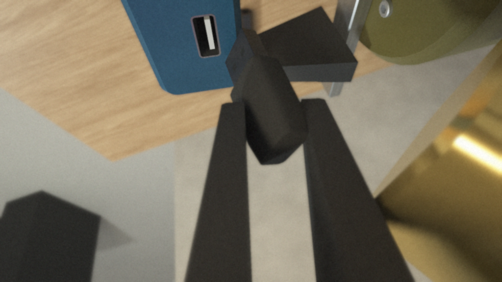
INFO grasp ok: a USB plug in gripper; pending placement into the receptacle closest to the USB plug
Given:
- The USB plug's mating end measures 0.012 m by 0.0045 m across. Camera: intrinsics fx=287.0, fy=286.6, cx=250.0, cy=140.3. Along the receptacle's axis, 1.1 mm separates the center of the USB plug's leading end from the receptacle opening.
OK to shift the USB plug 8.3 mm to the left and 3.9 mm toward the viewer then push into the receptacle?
No. Swing the USB plug's rear end 8° to the left, pivoting on its tip. Roll it 29° anticlockwise, as seen from its rear end. Then make that move, and slide it straight in.
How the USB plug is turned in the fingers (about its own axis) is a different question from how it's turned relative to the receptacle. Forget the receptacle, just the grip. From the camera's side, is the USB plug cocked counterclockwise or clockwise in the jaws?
clockwise
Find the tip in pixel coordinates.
(239, 46)
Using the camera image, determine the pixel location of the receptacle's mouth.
(206, 37)
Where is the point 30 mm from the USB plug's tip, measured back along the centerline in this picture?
(277, 134)
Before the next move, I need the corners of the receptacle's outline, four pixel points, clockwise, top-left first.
(191, 17), (213, 15), (219, 54), (201, 57)
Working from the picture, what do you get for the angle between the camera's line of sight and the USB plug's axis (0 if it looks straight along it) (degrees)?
43°
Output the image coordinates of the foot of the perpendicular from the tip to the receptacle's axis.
(207, 40)
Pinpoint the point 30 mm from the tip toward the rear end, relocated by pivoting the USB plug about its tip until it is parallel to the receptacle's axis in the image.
(258, 138)
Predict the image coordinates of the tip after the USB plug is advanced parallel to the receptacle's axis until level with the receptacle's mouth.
(239, 44)
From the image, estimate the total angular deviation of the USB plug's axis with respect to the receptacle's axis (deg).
8°
